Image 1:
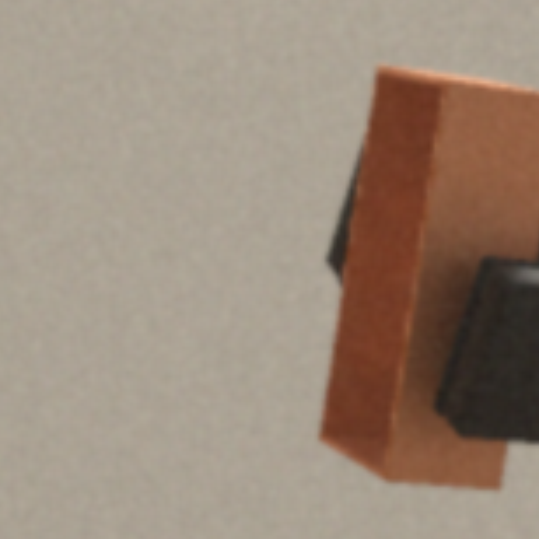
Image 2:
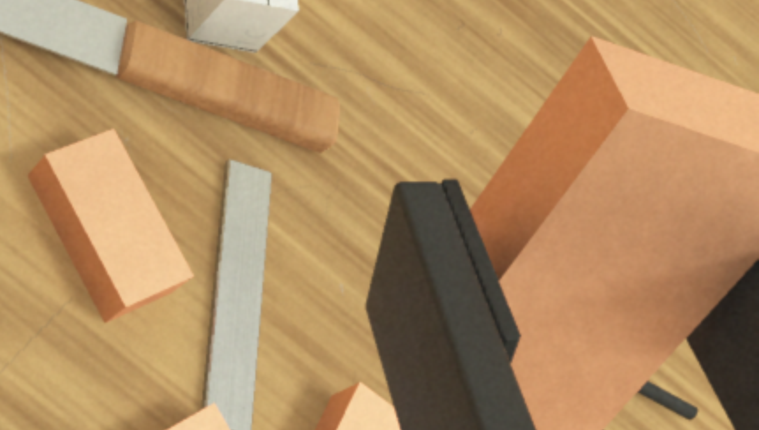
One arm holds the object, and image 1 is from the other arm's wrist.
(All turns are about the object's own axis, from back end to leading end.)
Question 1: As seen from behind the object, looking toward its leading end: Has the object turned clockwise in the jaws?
Yes
